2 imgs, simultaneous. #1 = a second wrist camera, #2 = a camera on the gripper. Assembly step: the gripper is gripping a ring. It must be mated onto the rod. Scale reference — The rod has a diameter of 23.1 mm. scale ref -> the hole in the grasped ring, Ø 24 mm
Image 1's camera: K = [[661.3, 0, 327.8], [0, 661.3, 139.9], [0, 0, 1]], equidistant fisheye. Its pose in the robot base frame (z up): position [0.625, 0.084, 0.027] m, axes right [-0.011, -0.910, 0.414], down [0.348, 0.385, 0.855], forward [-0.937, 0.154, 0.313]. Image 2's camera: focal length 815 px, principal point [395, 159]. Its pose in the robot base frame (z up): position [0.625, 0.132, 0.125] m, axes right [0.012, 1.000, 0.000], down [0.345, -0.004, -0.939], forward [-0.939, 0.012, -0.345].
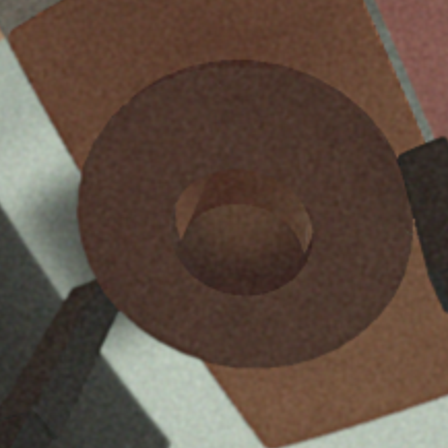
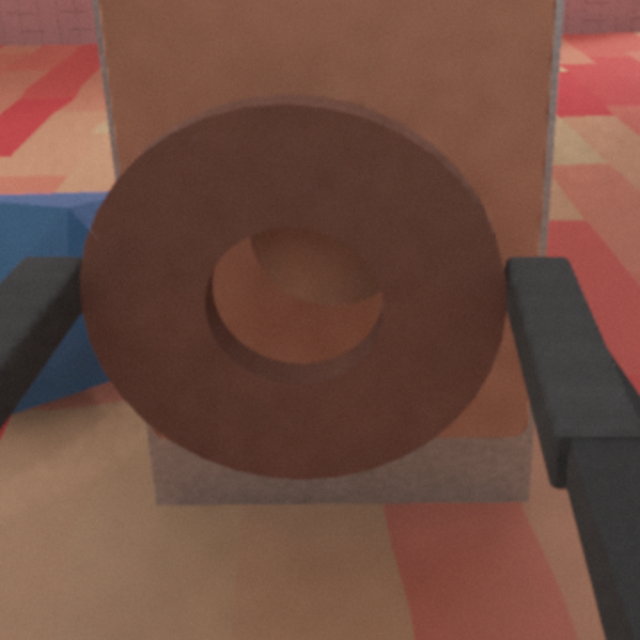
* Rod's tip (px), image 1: [241, 261]
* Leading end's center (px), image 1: [243, 222]
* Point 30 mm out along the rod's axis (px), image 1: [215, 366]
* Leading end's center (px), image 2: [298, 290]
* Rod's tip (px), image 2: [332, 233]
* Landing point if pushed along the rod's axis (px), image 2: [299, 283]
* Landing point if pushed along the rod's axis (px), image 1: [245, 216]

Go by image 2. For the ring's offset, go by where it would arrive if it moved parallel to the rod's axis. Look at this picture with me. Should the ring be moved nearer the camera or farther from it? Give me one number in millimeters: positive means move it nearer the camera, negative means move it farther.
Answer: +8.6 mm

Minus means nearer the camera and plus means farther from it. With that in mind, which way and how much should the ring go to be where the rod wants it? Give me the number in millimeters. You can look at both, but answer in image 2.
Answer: -8.6 mm

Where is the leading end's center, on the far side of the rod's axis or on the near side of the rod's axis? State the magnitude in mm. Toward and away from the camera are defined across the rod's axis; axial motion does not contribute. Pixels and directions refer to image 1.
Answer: Near side, 9.1 mm

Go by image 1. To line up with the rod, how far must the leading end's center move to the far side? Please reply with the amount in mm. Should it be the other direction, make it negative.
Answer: 9.1
